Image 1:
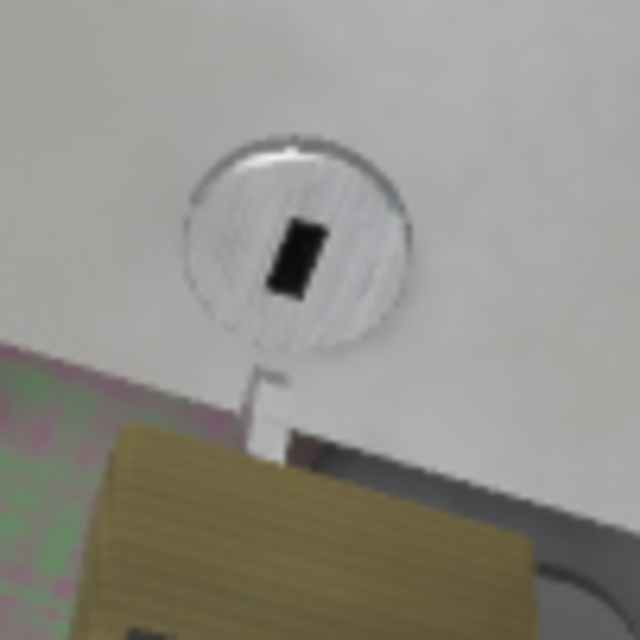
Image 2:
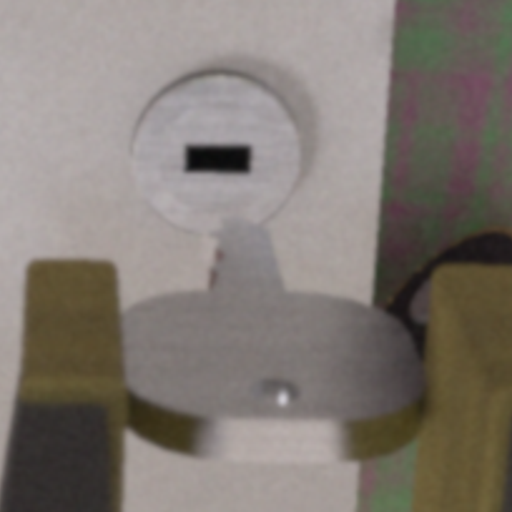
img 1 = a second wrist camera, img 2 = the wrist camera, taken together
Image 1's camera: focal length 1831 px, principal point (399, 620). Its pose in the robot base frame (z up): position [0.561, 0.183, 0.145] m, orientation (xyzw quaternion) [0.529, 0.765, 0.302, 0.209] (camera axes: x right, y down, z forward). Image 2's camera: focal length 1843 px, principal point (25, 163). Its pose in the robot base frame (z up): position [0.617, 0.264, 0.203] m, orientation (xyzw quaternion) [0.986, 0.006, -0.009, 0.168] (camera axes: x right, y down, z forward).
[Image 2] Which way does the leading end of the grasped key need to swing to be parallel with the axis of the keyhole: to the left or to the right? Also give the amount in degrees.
0°
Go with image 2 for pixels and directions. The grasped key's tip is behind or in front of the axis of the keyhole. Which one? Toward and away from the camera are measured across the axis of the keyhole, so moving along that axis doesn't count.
Behind
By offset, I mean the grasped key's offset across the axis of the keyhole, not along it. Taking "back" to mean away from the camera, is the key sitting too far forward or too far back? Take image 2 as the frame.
too far back
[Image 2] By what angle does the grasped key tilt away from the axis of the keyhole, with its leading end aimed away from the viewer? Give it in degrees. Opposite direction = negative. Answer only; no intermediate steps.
0
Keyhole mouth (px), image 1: (296, 259)
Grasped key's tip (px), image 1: (267, 380)
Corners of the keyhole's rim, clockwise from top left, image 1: (290, 214), (330, 228), (301, 301), (262, 289)
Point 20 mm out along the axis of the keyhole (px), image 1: (284, 418)
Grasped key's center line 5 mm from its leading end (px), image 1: (263, 424)
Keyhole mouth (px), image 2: (217, 159)
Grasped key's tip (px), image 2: (231, 229)
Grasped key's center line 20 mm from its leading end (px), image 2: (251, 316)
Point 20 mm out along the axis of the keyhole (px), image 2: (235, 230)
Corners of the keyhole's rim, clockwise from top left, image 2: (184, 143), (252, 144), (250, 174), (183, 173)
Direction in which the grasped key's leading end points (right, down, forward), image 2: [0.02, -0.33, 0.94]
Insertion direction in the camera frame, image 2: [0.02, -0.33, 0.94]
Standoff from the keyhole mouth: 16 mm
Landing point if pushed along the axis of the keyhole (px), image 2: (217, 171)
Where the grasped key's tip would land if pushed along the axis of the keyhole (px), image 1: (278, 253)
